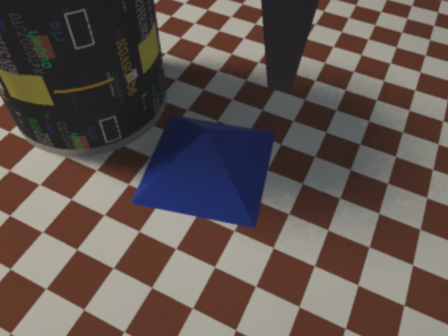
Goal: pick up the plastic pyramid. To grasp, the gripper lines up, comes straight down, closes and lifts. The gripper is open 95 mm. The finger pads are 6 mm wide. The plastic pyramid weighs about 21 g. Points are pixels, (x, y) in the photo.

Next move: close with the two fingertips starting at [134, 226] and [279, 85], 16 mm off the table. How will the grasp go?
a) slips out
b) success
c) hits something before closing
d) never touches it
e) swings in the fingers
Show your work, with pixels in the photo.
Way in: clear.
The fingers overlap it by 7 mm from their tips.
They meet a corner or a slope.
That's too steep for friction to hold.
Answer: a
